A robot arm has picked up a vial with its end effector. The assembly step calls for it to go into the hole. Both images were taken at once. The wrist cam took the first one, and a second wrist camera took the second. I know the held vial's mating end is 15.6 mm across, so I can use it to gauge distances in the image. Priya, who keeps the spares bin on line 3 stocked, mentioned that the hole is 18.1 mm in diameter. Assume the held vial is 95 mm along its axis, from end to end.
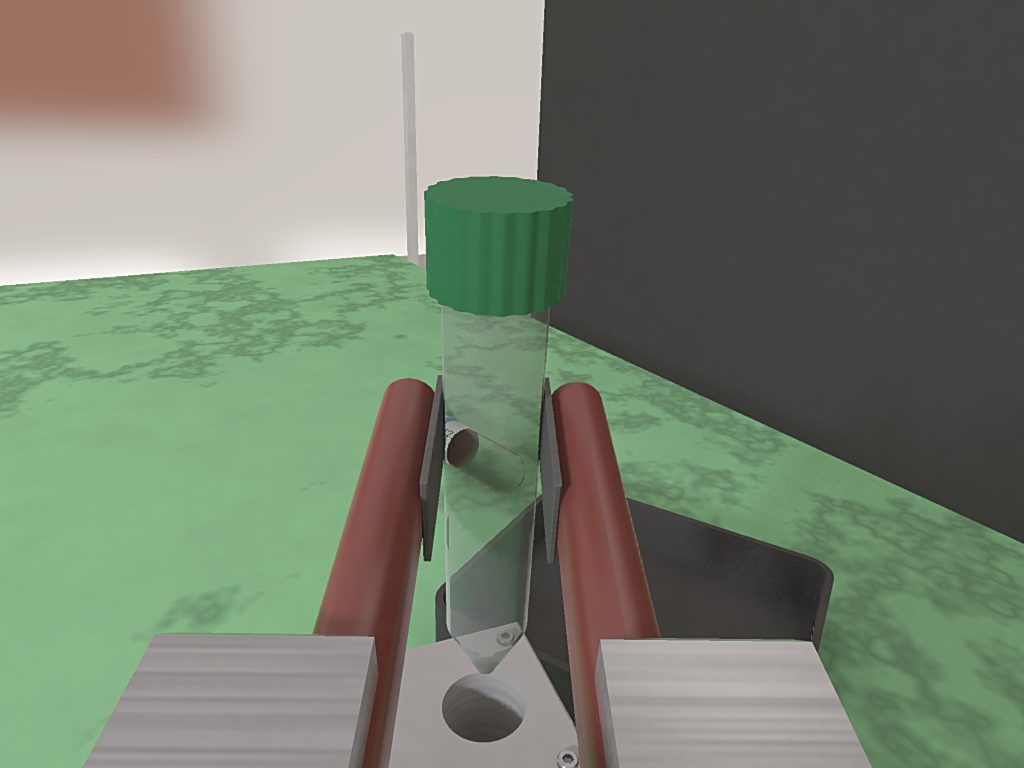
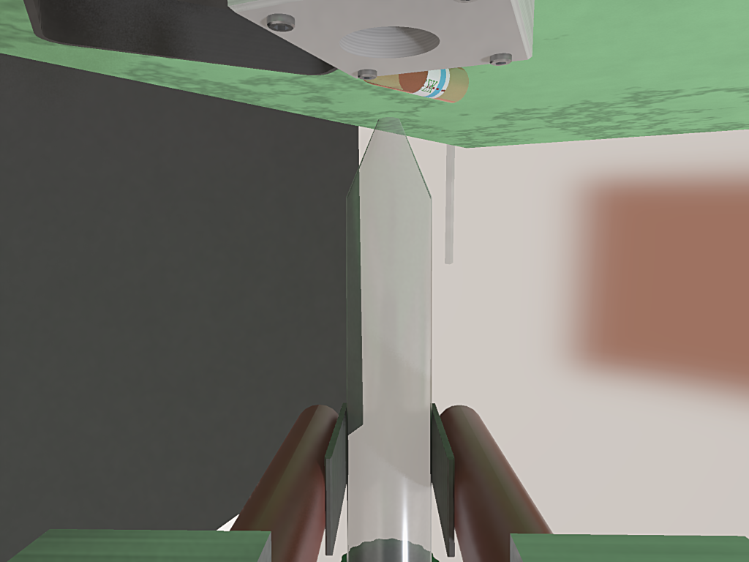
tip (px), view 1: (485, 665)
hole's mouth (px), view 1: (484, 705)
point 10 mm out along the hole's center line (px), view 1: (484, 669)
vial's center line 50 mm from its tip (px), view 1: (491, 469)
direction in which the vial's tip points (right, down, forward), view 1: [-0.04, 0.87, 0.50]
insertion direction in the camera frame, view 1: [-0.03, 0.93, 0.37]
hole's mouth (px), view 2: (389, 44)
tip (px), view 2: (388, 120)
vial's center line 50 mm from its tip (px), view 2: (389, 396)
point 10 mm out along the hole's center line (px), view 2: (389, 102)
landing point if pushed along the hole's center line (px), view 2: (388, 39)
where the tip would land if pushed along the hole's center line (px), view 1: (484, 714)
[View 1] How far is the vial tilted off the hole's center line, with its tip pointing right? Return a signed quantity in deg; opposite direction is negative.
-0.3
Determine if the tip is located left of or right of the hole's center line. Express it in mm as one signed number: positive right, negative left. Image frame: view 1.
0.2
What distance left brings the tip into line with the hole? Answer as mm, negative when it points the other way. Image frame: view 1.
0.2
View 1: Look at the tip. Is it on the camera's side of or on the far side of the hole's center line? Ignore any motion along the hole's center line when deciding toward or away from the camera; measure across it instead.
camera's side
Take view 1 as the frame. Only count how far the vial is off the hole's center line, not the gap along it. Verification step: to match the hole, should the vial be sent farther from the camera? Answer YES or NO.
YES
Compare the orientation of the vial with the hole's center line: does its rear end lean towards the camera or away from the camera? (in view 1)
towards
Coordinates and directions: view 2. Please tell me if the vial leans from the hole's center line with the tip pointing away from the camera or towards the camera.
away
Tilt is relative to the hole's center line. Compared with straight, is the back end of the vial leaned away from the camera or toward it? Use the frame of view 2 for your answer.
Toward the camera
